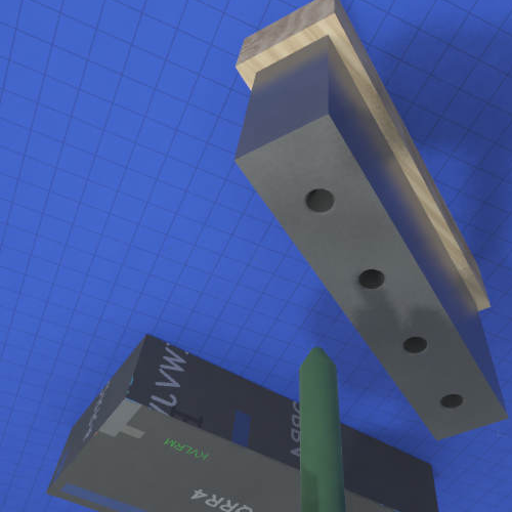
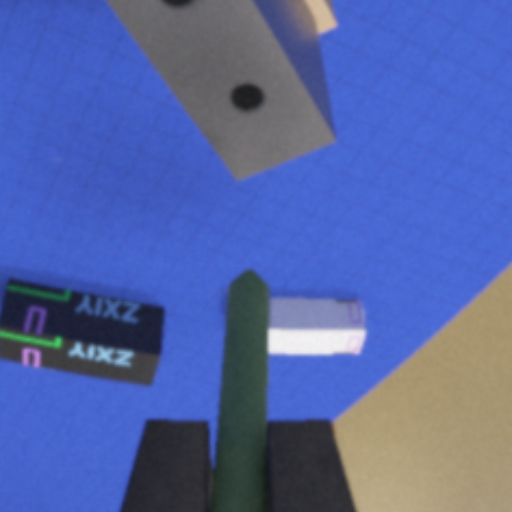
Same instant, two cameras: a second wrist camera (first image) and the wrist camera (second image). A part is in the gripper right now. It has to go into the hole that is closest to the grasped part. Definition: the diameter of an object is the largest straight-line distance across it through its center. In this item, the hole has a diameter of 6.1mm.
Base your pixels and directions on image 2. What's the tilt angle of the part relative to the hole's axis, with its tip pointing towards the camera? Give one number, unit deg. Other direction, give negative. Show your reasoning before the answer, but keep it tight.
If it were straight, the part would be seen about 50° from end-on
It's seen about 42° from end-on
Its back end leans 50 - 42 = 8° towards the camera, so its tip points away from the camera
So: -8

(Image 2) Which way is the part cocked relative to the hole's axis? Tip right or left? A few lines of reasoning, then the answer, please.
Tip at (249, 273)
30 mm back along its center line: (240, 451)
If it were straight, that would be at (252, 467)
The difference has a component of 11.1 px left
At about 8.94 px/mm, that's 11.1 / 8.94 = 1.2 mm
Its back end leans asin(1.2 / 30) = 2° that way, so its tip points right
So: right
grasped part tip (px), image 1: (317, 350)
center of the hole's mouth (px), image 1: (319, 202)
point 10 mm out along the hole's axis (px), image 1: (319, 230)
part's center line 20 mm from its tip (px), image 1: (322, 477)
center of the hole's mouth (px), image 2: (246, 98)
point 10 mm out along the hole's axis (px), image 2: (247, 132)
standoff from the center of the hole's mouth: 41.6 mm
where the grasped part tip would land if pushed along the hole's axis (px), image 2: (246, 98)
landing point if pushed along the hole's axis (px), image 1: (320, 202)
